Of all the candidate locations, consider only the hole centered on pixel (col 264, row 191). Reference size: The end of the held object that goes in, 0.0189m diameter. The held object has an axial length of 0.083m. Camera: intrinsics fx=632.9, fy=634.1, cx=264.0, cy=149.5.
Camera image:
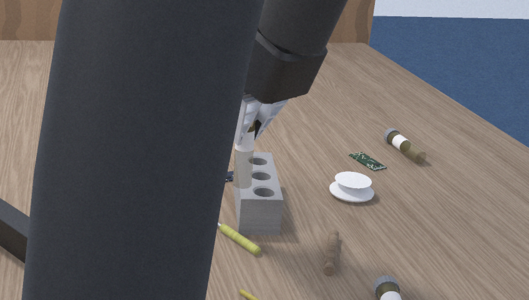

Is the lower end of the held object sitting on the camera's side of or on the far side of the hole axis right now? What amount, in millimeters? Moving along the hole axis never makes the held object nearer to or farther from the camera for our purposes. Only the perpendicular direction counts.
Unclear from this view: probably between 32.0 mm to the camera's side and 22.0 mm to the camera's side. I'd look again from closer, or from another side.
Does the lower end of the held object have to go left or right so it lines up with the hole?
Right
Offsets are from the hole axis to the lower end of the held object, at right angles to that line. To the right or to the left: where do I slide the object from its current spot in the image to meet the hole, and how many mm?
To the right, 23.8 mm
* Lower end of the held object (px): (242, 185)
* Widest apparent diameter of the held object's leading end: 16 px
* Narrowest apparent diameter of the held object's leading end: 7 px
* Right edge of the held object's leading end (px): (250, 185)
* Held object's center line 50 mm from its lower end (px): (244, 139)
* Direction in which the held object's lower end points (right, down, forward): [-0.06, 0.92, 0.37]
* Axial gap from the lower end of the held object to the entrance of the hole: 18.4 mm
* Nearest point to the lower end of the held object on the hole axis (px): (265, 175)
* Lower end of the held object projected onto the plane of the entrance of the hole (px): (241, 200)
